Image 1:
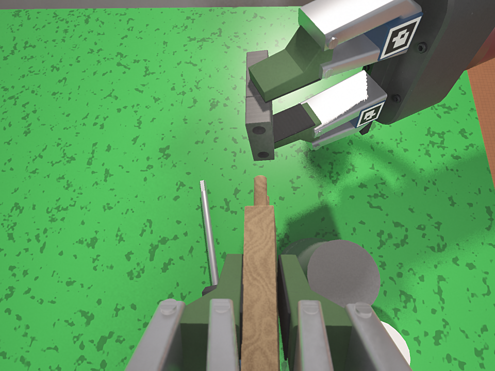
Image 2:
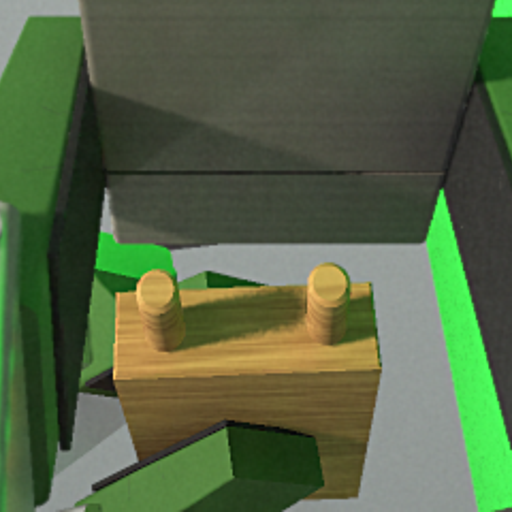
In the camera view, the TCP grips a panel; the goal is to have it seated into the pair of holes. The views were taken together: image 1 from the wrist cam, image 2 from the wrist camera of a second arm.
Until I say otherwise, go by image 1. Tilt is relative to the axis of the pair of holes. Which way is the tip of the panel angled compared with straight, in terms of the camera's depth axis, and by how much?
Toward the camera, 2°

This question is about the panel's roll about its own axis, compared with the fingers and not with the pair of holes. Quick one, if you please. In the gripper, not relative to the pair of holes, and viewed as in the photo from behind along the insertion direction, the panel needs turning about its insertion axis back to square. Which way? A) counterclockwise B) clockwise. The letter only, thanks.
B

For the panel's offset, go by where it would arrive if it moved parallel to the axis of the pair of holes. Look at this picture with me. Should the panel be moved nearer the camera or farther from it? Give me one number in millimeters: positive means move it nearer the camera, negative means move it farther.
-2.4 mm
